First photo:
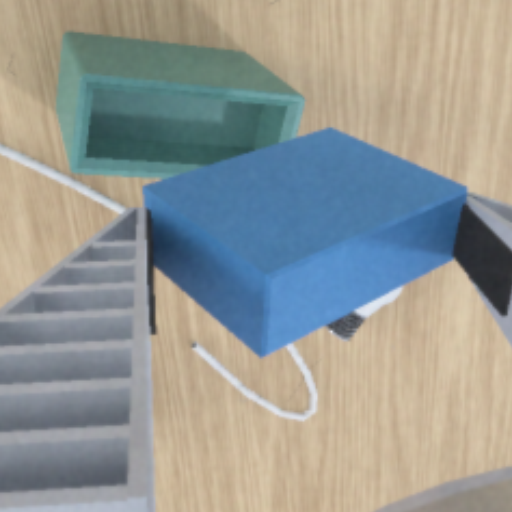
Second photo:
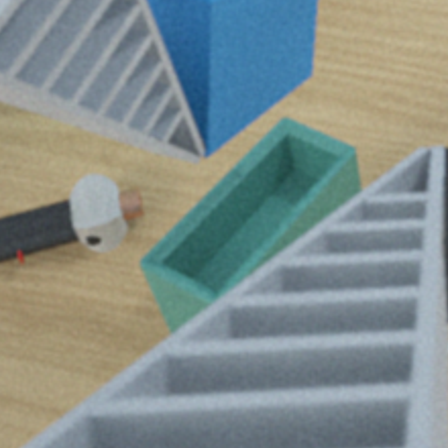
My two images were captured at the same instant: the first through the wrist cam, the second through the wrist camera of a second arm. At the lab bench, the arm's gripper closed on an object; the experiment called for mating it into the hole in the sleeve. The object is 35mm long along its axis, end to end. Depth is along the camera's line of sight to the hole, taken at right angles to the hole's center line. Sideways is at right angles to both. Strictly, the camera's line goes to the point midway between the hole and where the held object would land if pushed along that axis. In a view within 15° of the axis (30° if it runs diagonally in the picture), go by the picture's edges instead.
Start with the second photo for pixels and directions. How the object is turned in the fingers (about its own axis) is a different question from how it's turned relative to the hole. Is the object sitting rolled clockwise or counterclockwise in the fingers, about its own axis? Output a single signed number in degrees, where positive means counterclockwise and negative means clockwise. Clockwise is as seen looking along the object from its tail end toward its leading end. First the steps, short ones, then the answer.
Across its leading end, its midline runs from [206, 98] to [262, 114]
Square in the fingers, that would run from [205, 98] to [263, 114]
So it's rolled about 1° clockwise
So: -1
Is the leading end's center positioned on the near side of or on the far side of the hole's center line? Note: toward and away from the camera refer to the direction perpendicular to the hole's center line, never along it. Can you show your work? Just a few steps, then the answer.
The second photo: leading end at [234, 106], hole at [253, 202]
The first photo: leading end at [241, 187], hole at [190, 134]
Let g be the gap along the axis, d the offset away from the second photo's camera, and s the offset to the right in the second photo
s ≈ 1.6 mm
In the second photo it looks 21.9 mm out along the axis: 0.65 g + 0.76 d = 21.9
In the first photo it looks 2.1 mm across the axis (right is positive): 0.99 d + 0.13 s = 2.1
Solving: g = 31.5 mm, d = 1.9 mm
So: far side
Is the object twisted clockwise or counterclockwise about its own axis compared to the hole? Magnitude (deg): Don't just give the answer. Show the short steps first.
Across its leading end, its midline runs from [206, 98] to [262, 114]
Matched to the hole, that would run from [209, 96] to [259, 116]
So it's rolled about 11° counterclockwise
So: counterclockwise, 11°
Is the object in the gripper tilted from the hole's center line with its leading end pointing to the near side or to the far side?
near side
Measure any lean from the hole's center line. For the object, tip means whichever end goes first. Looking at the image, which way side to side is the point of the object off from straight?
Left
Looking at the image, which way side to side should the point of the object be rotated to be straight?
Right
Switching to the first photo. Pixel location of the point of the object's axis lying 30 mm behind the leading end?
[353, 255]
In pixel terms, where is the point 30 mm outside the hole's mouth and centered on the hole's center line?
[227, 186]
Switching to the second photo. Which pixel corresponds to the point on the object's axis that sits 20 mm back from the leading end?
[237, 24]
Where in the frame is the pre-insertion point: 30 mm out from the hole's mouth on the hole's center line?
[229, 117]
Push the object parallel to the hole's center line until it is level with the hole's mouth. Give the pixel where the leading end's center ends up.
[258, 194]
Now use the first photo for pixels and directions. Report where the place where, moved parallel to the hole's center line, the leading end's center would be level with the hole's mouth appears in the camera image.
[200, 133]
